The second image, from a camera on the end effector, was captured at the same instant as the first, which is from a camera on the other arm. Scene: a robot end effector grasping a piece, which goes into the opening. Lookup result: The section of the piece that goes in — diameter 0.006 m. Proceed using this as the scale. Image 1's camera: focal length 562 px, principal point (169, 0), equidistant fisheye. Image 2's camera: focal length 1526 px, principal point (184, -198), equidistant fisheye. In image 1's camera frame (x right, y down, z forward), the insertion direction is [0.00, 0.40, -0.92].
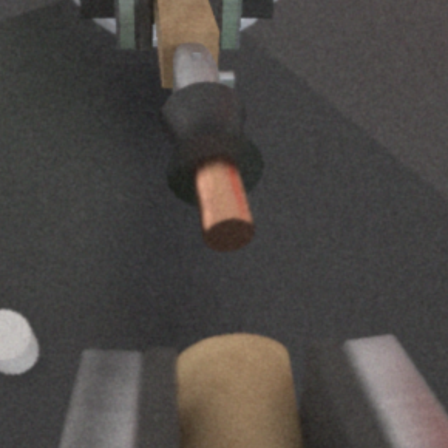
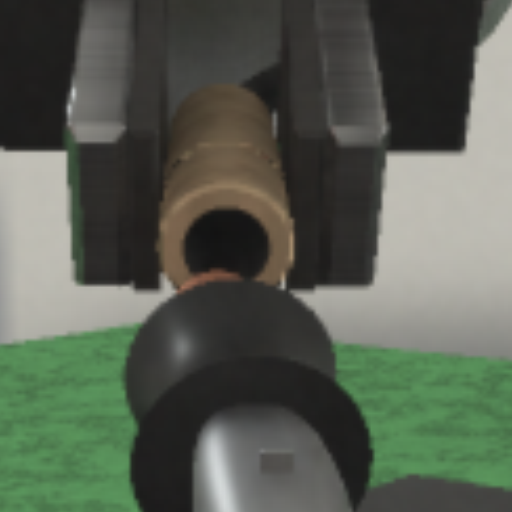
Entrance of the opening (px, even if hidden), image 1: (232, 360)
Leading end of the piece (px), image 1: (229, 235)
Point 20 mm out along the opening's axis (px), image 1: (218, 213)
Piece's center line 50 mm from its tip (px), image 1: (184, 32)
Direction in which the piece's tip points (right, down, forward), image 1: [0.08, 0.40, -0.91]
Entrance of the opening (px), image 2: (226, 248)
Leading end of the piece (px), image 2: (215, 312)
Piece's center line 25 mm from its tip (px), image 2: (256, 484)
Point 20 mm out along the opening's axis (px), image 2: (229, 347)
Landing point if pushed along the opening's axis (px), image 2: (214, 238)
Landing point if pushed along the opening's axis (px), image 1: (242, 356)

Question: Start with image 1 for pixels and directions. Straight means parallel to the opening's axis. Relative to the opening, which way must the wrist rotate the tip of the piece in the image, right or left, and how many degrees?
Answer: Left, 4 degrees

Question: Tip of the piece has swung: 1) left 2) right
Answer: 2

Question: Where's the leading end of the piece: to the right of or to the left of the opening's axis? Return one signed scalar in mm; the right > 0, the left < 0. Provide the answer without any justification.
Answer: 1.0

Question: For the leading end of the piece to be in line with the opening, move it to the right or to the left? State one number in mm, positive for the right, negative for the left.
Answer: -1.0
